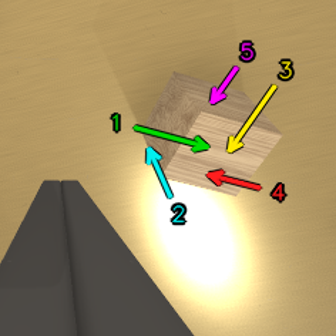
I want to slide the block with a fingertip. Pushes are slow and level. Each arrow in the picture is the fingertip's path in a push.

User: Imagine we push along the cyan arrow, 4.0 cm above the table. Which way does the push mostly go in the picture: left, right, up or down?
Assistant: up

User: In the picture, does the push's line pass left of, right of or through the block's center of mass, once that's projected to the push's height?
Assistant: Left of it

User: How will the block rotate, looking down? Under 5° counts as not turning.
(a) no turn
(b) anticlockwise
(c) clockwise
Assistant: c
